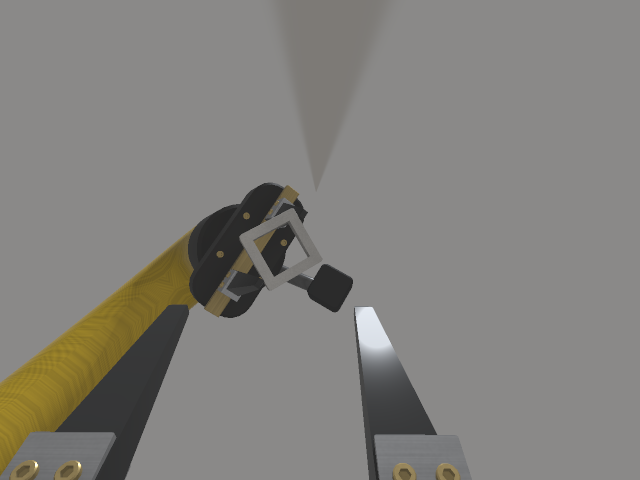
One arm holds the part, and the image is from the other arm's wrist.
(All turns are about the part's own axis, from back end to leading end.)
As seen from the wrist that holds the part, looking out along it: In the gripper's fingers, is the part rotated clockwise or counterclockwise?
Counterclockwise

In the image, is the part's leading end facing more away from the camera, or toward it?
Toward

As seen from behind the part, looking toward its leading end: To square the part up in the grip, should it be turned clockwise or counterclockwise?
Clockwise
